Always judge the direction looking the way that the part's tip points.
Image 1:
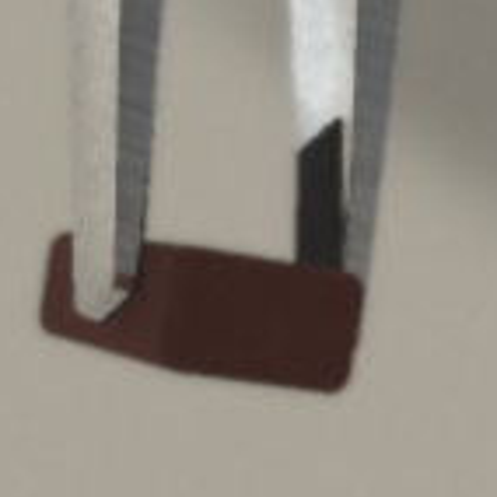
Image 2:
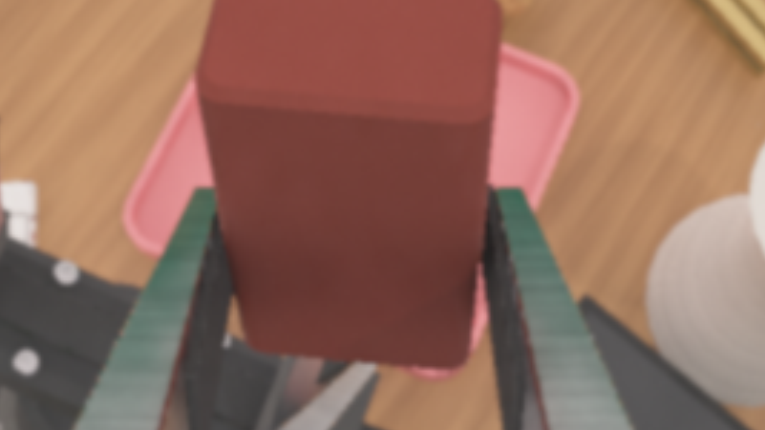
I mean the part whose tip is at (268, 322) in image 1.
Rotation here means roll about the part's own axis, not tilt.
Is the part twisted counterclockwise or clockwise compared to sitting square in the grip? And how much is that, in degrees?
Clockwise, 6.8°
